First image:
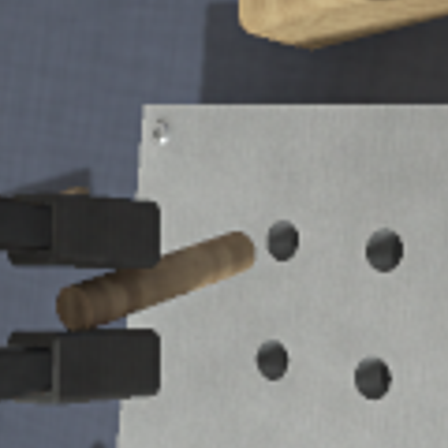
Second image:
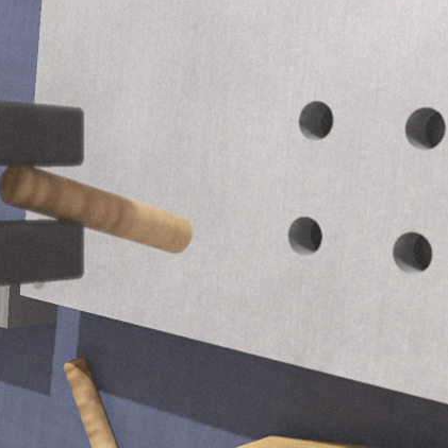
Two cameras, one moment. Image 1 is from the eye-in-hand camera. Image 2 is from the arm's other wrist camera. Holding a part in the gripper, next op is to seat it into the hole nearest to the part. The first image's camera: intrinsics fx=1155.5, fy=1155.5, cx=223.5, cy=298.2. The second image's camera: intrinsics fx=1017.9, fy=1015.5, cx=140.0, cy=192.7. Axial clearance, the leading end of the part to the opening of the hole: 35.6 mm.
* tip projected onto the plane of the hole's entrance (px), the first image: [384, 257]
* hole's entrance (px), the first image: [384, 250]
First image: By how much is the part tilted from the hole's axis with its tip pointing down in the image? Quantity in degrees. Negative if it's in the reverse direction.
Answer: -13
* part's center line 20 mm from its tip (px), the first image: [147, 283]
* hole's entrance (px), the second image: [304, 236]
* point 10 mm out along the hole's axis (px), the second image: [273, 238]
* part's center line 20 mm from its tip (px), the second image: [86, 206]
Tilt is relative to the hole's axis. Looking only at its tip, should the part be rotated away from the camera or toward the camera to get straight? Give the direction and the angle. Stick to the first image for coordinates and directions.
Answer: Toward the camera, 4°
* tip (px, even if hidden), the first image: [241, 250]
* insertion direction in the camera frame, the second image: [0.65, 0.00, 0.76]
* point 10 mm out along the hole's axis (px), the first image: [348, 248]
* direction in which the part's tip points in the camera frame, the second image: [0.68, 0.23, 0.70]
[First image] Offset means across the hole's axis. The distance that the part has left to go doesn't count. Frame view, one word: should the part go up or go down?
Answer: up
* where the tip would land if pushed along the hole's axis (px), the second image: [305, 229]
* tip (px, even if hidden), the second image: [180, 236]
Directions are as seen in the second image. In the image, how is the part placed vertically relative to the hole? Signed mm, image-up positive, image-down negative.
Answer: +1.2 mm
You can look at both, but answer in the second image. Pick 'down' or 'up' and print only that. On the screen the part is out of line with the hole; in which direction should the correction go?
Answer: down
